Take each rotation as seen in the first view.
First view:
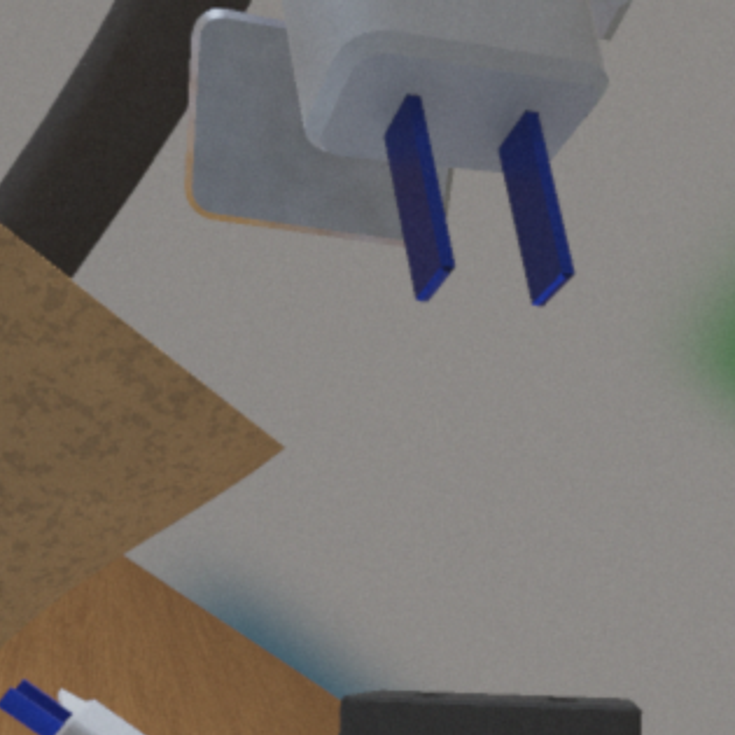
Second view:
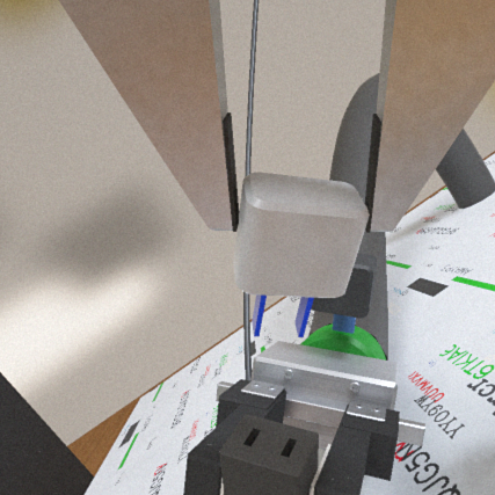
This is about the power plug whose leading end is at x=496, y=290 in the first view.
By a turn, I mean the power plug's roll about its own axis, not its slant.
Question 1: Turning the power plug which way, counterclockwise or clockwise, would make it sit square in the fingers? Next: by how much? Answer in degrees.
counterclockwise, 10.3°
